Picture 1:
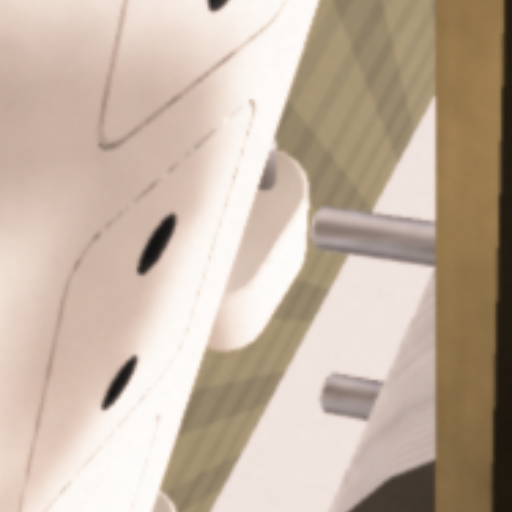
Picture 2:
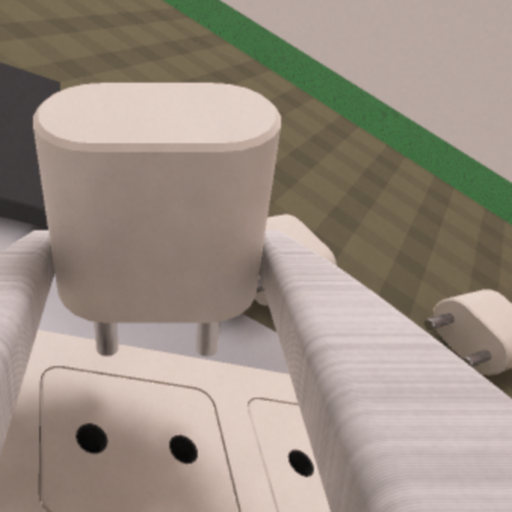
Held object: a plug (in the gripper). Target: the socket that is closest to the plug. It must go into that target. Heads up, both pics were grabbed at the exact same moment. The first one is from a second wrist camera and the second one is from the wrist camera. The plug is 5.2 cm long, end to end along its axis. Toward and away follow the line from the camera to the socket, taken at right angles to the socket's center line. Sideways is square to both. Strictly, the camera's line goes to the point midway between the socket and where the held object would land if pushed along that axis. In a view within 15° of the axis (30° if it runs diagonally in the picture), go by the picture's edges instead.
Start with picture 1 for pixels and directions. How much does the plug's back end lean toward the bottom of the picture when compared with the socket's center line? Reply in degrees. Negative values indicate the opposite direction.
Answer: -16
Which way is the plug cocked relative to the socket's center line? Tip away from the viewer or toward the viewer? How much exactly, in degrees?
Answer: Away, 17 degrees
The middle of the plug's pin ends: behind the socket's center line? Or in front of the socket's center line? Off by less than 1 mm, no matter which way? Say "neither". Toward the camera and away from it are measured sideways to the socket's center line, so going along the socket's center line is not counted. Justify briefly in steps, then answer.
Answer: Picture 1: tip at (322, 312), socket at (137, 317)
Picture 2: tip at (157, 349), socket at (139, 443)
Let g be the gap along the axis, d the offset away from picture 1's camera, and s the offset downward in picture 1
s ≈ -8.7 mm
In picture 1 it looks 15.5 mm out along the axis: 0.97 g + 0.25 d + 0.01 s = 15.5
In picture 2 it looks 15.8 mm out along the axis: 0.64 g + 0.76 d - 0.11 s = 15.8
Solving: g = 14.1 mm, d = 7.7 mm
Final answer: Behind
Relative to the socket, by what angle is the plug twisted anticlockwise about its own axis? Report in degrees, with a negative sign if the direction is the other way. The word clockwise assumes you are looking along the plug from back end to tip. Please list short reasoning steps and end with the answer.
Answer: Across its tip, its midline runs from (317, 207) to (327, 408)
Matched to the socket, that would run from (310, 214) to (332, 400)
So it's rolled about 8° clockwise
Final answer: -8
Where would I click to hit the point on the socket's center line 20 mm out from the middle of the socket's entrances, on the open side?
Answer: (325, 416)
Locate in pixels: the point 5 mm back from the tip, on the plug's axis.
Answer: (367, 320)
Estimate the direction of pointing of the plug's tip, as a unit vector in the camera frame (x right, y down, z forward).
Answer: [-0.96, -0.14, 0.23]
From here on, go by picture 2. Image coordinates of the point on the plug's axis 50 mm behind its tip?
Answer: (157, 121)
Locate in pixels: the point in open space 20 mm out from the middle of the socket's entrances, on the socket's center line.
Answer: (183, 380)
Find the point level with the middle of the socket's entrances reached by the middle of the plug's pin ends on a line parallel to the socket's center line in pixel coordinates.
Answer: (129, 392)
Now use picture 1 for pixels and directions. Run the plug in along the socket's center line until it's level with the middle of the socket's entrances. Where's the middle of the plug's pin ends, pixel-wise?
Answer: (200, 248)
